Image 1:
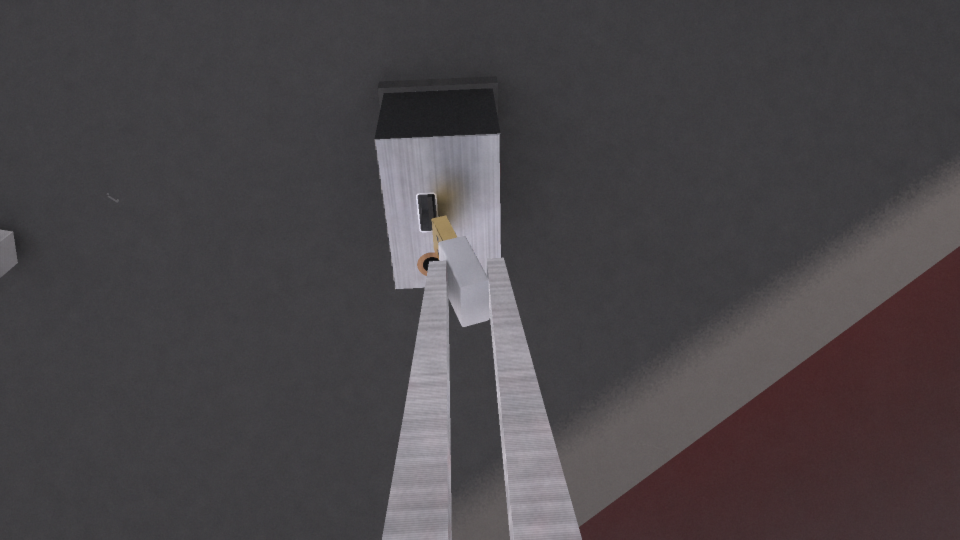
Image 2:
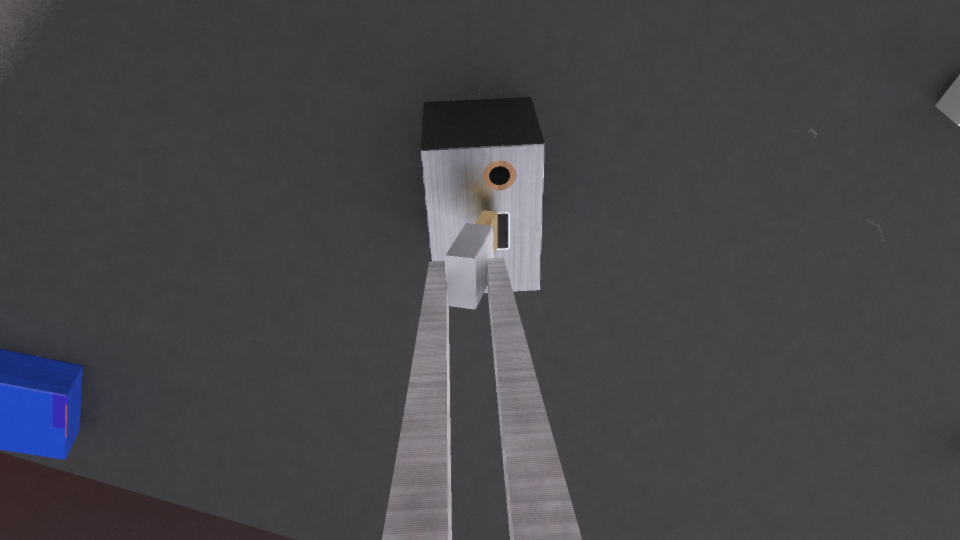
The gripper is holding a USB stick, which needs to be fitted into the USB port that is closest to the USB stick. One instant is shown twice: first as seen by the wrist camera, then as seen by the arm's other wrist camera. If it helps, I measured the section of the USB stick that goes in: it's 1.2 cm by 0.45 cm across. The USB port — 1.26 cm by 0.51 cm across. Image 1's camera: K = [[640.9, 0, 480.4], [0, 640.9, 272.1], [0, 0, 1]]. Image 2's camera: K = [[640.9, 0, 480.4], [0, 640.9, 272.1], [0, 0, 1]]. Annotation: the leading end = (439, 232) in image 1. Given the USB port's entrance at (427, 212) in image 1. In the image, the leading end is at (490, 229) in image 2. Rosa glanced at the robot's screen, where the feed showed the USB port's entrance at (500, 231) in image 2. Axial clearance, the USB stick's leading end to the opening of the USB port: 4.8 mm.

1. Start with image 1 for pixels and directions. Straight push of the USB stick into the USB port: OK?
No. Swing the USB stick's back end 17.6 degrees left and 5.2 degrees closer to the camera, pivoting on its leading end. Move the USB stick 3.7 mm left and 3.8 mm closer to the camera. Then push it straight in.
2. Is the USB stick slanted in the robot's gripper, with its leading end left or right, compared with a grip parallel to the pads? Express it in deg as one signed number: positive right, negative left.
-17.1
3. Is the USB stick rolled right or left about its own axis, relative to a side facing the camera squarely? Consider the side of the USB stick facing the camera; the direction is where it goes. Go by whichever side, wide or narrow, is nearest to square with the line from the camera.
Right
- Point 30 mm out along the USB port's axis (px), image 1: (425, 273)
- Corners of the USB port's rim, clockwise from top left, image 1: (417, 194), (434, 193), (437, 230), (420, 231)
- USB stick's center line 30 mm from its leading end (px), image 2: (462, 280)
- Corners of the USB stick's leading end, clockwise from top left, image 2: (482, 209), (497, 211), (497, 248), (483, 246)
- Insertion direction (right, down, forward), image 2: [-0.05, -0.60, 0.80]
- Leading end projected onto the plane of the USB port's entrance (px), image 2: (489, 220)
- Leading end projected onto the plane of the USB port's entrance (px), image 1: (439, 223)
